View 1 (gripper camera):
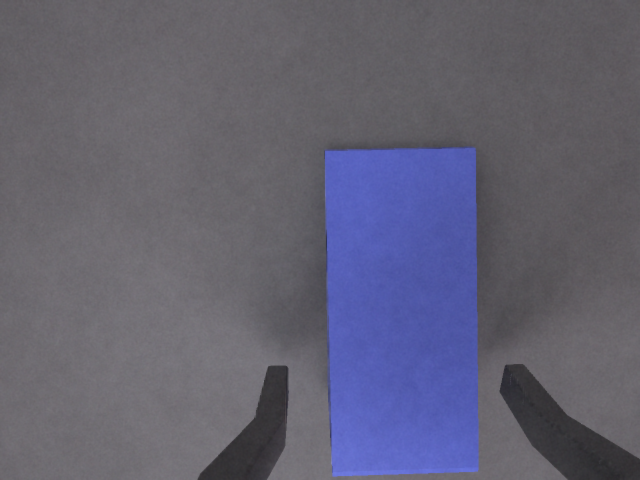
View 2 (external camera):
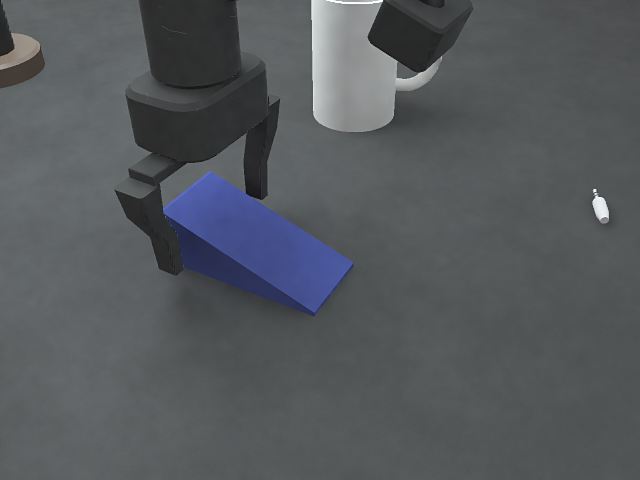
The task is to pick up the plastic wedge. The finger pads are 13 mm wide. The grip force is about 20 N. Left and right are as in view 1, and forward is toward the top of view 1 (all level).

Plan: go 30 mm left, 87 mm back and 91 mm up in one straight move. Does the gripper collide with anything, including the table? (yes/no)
no
